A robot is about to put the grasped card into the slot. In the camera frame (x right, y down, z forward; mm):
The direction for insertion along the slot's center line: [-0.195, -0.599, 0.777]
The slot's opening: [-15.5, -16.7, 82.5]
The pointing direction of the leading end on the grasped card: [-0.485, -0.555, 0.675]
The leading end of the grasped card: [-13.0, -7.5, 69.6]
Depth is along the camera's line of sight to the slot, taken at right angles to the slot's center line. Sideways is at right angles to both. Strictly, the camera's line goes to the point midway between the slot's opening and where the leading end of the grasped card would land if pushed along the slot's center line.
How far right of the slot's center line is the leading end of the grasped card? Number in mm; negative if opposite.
-1
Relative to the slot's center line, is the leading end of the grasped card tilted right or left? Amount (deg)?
18° left
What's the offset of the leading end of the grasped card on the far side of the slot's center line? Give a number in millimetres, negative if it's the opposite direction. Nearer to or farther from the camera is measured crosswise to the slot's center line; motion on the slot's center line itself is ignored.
-1
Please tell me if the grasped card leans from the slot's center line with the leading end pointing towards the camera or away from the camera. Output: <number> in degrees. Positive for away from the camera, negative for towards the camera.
-1
